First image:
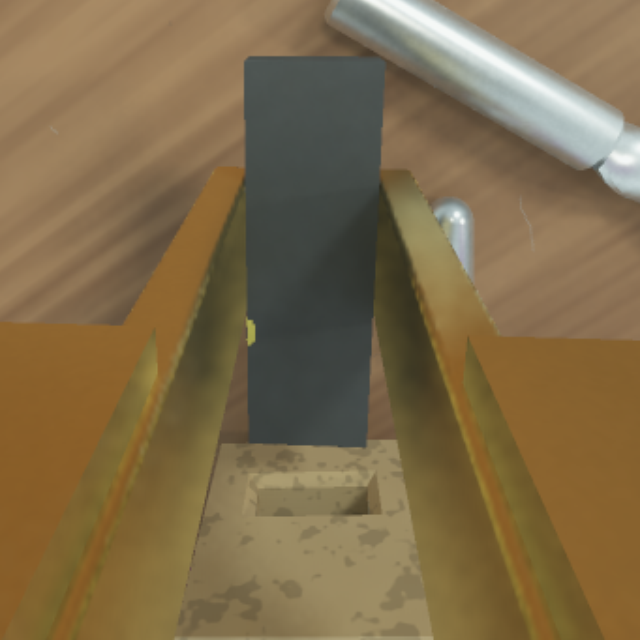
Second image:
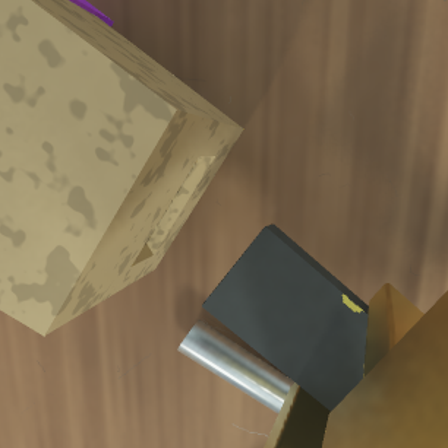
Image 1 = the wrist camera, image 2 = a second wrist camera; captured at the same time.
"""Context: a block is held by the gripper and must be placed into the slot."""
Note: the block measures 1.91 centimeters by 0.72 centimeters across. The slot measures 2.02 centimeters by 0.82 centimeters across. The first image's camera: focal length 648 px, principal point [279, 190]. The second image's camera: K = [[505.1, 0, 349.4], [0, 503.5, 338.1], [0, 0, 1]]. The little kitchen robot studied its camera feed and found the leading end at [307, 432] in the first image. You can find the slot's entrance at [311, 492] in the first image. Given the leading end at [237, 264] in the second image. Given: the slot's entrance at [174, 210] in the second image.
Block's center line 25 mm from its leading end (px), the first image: [310, 296]
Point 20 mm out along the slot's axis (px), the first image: [305, 390]
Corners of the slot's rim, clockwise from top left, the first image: [257, 479], [366, 477], [370, 507], [253, 509]
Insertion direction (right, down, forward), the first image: [0.06, 0.98, 0.20]
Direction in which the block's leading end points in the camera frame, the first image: [0.00, 0.96, 0.29]
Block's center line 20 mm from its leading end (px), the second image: [319, 333]
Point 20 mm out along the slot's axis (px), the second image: [263, 272]
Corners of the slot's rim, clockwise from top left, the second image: [196, 165], [208, 164], [155, 249], [139, 256]
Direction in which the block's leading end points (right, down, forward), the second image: [-0.75, -0.64, -0.15]
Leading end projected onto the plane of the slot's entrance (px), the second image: [165, 213]
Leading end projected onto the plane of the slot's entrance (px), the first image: [312, 512]
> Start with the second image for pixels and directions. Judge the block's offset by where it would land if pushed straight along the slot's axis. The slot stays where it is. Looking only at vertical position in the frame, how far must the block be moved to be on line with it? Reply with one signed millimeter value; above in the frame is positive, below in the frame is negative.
+2 mm
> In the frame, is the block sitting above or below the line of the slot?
Below
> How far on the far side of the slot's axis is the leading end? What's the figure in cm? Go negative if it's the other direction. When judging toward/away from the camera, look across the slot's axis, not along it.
-0.5
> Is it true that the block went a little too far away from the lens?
No
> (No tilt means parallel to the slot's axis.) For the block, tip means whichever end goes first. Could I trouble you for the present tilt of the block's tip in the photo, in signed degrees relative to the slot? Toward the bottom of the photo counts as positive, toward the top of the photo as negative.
-5°
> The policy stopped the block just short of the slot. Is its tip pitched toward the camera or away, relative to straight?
Its tip is pitched away from the camera.
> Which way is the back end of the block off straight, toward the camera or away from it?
Toward the camera, by 4°.
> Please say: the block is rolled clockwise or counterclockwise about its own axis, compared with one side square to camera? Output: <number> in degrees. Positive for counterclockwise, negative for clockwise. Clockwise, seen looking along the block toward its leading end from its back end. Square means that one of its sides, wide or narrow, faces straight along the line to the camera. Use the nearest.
16
